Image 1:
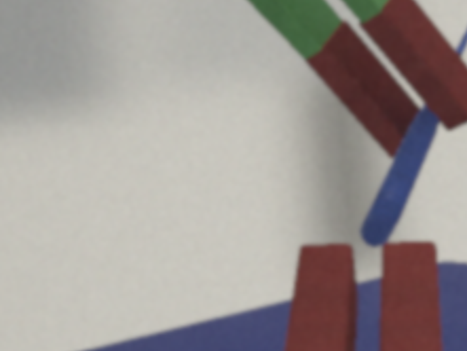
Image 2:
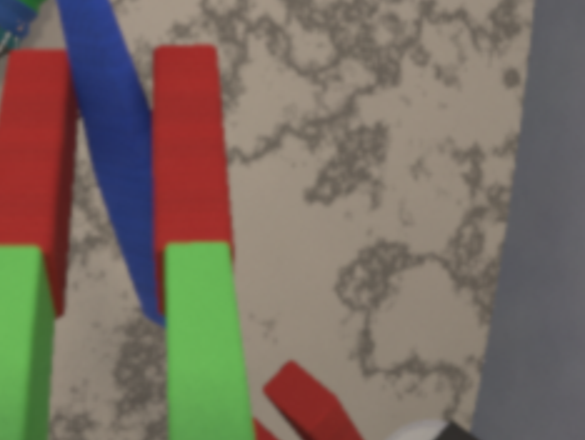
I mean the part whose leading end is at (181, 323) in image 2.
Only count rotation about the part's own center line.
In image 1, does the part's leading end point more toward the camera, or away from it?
toward
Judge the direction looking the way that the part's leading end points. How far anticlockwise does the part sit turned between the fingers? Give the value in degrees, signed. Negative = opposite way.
-29
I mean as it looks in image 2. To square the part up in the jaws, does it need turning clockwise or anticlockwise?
anticlockwise
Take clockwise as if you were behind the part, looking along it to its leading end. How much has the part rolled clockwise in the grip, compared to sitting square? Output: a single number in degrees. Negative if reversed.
29
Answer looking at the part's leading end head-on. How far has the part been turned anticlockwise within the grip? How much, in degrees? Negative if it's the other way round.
29
